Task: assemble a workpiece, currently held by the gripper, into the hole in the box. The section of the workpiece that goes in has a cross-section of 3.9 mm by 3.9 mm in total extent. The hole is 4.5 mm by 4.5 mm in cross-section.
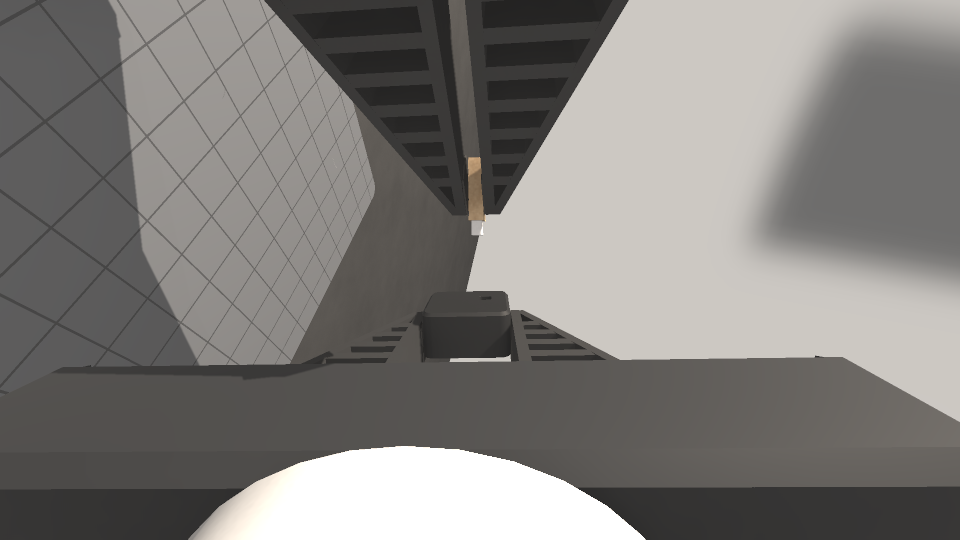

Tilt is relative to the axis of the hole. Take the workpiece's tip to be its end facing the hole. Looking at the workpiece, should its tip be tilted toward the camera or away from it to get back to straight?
away
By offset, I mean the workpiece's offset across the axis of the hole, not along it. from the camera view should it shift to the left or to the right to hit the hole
to the right
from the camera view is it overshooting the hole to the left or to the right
to the left
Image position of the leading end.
[477, 235]
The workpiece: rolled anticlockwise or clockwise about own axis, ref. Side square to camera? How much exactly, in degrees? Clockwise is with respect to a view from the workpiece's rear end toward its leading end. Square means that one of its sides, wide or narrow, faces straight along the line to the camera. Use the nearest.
Unclear from this view: somewhere between 24.0 deg clockwise and 19.0 deg anticlockwise. I'd look again from closer, or from another side.
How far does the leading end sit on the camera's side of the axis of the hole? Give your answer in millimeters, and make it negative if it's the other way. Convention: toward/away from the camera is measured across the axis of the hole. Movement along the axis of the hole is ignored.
0
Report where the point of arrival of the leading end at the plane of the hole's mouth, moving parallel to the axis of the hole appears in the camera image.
[479, 298]
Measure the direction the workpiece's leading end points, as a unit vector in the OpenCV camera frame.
[0.01, 1.00, 0.04]
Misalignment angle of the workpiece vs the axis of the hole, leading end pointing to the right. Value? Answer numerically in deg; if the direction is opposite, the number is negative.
-1.0
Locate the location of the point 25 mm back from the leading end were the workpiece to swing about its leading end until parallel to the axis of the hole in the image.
[475, 163]
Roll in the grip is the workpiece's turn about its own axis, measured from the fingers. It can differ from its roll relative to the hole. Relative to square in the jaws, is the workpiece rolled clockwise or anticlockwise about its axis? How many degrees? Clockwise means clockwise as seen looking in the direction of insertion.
Hard to tell from this view: probably between 19.0 deg clockwise and 24.0 deg anticlockwise. I'd look again from closer, or from another side.
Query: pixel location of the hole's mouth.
[485, 297]
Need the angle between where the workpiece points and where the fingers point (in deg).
49.4 deg
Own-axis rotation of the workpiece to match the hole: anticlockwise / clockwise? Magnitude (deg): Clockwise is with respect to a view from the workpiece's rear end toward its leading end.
Hard to tell from this view: somewhere between 23.0 deg clockwise and 20.0 deg anticlockwise. I'd look again from closer, or from another side.
